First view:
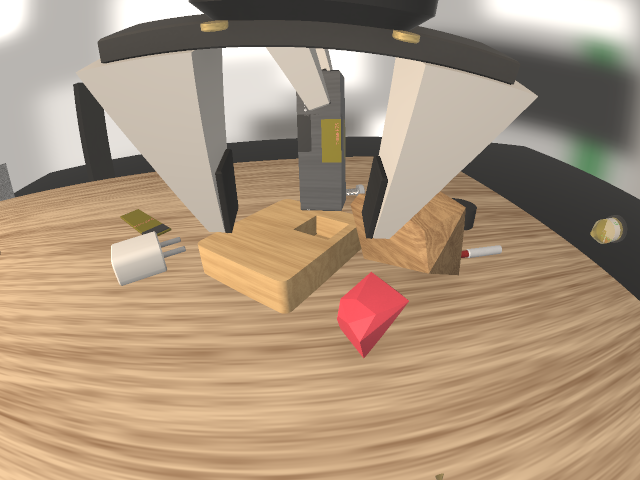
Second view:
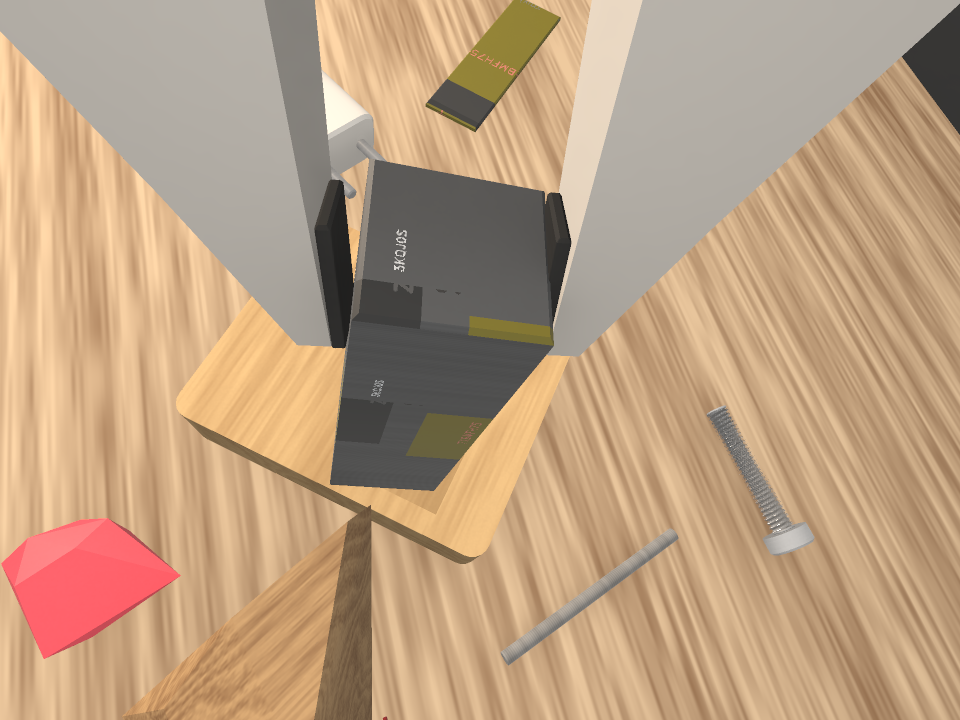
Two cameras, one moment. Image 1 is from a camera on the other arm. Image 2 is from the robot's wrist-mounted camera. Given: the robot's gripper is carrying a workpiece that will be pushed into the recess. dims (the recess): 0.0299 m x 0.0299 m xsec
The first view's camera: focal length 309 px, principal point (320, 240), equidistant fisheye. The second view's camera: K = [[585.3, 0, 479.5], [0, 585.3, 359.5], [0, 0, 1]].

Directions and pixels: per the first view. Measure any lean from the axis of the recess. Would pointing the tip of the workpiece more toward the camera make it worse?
Yes
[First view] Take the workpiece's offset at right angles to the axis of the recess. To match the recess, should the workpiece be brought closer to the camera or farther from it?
Farther
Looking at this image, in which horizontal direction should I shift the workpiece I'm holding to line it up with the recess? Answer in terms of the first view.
To the left.
